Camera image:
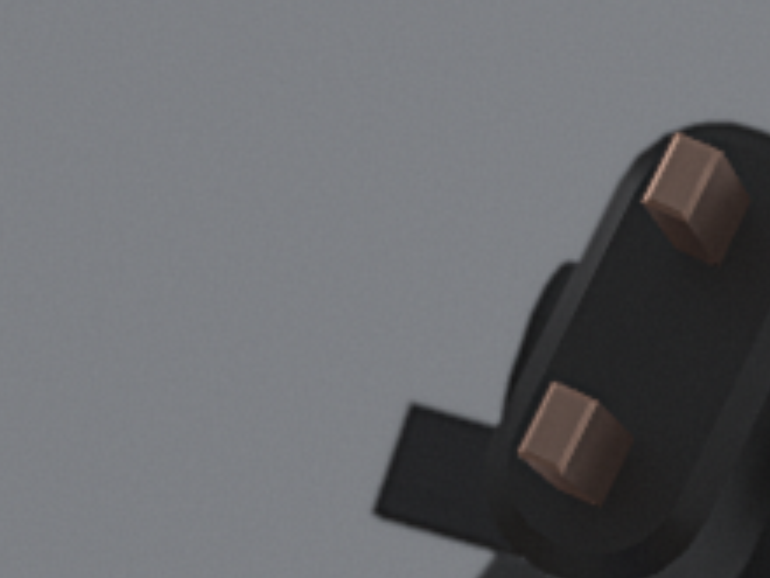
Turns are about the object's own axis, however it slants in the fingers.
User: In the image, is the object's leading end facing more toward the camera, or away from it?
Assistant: toward
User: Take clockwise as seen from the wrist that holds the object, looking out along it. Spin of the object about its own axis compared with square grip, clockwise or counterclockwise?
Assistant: counterclockwise
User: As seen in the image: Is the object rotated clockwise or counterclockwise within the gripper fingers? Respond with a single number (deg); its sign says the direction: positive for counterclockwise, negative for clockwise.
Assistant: -8
